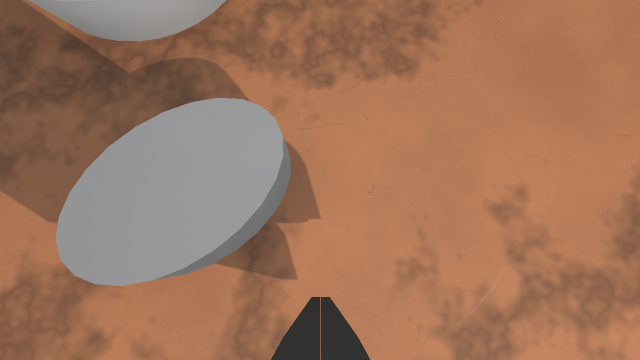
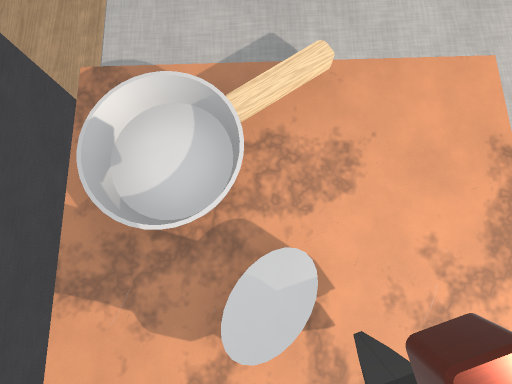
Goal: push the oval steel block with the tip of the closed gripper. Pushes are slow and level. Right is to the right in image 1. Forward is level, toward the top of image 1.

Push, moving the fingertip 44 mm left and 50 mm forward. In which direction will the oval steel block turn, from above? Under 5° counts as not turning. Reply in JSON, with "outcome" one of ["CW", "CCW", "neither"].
{"outcome": "CCW"}

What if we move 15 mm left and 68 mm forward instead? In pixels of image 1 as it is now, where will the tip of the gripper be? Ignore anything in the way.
(284, 141)
